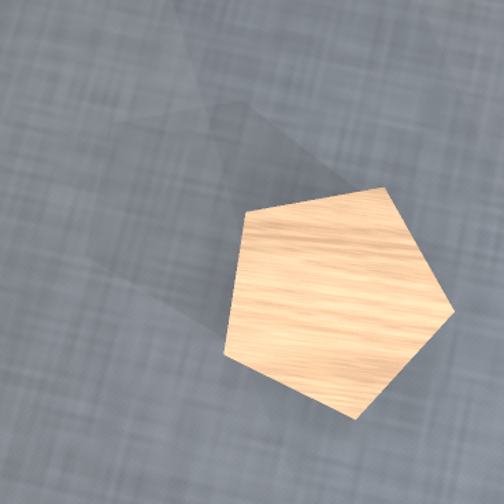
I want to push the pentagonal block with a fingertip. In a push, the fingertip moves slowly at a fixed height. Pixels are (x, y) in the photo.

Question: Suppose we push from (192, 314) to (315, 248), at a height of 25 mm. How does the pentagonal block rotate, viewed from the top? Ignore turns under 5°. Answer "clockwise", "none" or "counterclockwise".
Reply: clockwise
